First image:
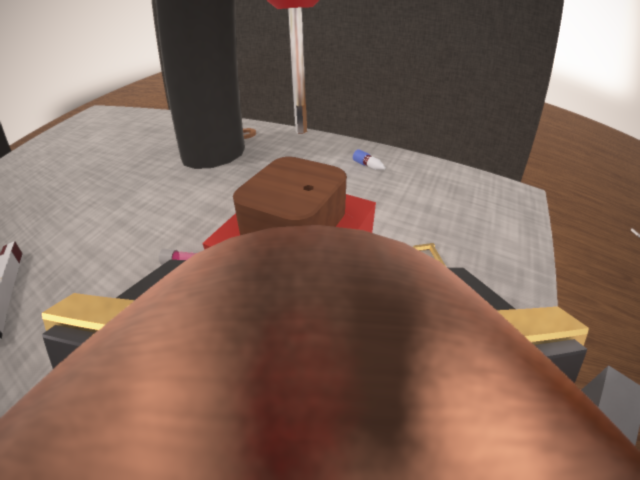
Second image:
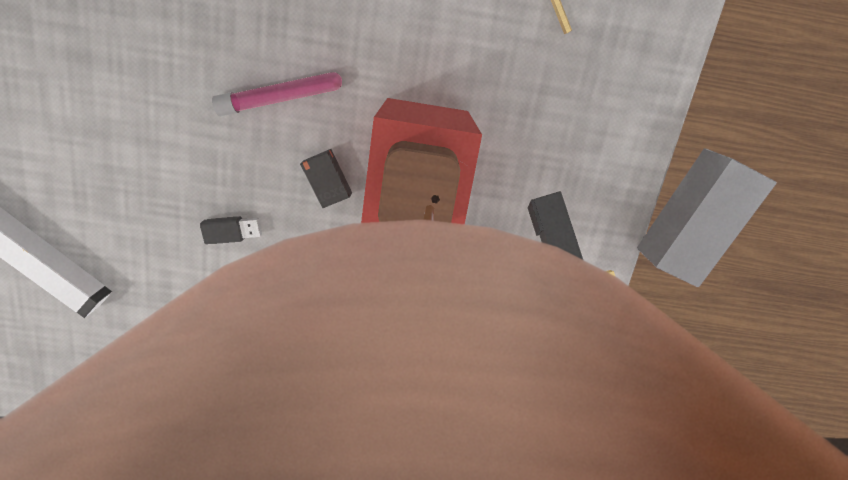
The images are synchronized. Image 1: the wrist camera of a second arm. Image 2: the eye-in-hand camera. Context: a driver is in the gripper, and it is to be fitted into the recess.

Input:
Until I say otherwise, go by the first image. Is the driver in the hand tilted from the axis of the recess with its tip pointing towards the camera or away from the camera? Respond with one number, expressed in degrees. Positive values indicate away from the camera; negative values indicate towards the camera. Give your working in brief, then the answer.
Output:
If it were straight, the driver would be seen about 68° from end-on
It's seen about 69° from end-on
Its back end leans 69 - 68 = 1° away from the camera, so its tip points towards the camera
So: -1
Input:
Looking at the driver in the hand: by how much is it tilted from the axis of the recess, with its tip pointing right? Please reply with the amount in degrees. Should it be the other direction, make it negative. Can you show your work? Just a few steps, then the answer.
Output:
Tip at [301, 132]
30 mm back along its center line: [296, 43]
If it were straight, that would be at [298, 43]
The difference has a component of 2.3 px left
At about 3.36 px/mm, that's 2.3 / 3.36 = 0.7 mm
Its back end leans asin(0.7 / 30) = 1° that way, so its tip points right
So: 1
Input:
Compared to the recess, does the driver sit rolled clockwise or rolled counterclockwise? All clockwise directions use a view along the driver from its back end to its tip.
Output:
counterclockwise
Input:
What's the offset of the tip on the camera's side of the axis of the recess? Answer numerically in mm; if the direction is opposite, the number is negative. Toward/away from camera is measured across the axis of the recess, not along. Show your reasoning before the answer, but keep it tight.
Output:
The first image: tip at [301, 132], recess at [308, 187]
The second image: tip at [429, 209], recess at [435, 199]
Let g be the gap along the axis, d the offset away from the first image's camera, and s the offset to the right in the first image
s ≈ -1.8 mm
In the first image it looks 18.7 mm out along the axis: 0.85 g + 0.53 d = 18.7
In the second image it looks 3.8 mm out along the axis: 0.28 g - 0.91 d - 0.29 s = 3.8
Solving: g = 20.3 mm, d = 2.7 mm
So: -2.7
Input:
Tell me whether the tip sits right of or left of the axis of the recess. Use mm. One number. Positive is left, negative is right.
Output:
1.8
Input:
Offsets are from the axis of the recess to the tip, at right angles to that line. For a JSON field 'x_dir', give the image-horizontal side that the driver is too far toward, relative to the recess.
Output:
left
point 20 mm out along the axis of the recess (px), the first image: [307, 136]
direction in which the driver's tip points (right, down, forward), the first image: [0.03, 0.77, 0.64]
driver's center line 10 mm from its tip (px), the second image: [429, 216]
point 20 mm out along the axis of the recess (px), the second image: [436, 213]
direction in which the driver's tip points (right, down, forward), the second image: [0.03, -0.35, 0.94]
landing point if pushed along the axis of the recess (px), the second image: [429, 195]
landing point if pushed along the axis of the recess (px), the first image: [303, 184]
